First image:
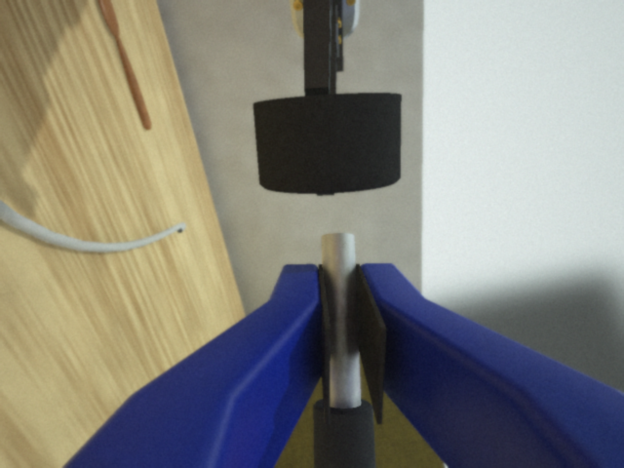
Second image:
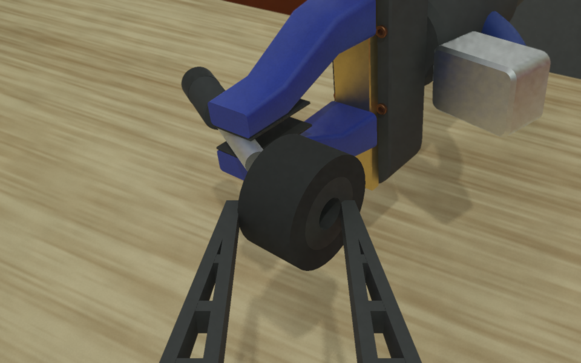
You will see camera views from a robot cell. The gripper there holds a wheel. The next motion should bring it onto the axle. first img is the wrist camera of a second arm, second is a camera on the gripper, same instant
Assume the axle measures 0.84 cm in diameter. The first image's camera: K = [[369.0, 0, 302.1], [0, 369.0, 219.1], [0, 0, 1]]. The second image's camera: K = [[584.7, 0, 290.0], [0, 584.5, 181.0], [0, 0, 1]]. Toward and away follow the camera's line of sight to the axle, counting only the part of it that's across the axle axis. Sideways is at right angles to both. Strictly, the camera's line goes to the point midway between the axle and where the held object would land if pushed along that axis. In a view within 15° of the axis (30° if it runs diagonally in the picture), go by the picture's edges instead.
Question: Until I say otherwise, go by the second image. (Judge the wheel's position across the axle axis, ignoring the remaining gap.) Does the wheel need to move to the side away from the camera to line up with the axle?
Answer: No
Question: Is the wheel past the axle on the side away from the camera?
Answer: Yes
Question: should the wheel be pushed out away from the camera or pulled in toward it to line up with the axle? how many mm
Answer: pulled in toward the camera, 2.2 mm
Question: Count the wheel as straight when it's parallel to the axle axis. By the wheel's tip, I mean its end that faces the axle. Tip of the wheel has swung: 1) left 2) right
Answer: 1
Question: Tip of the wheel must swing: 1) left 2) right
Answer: 2
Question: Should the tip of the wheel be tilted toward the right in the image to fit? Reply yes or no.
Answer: yes
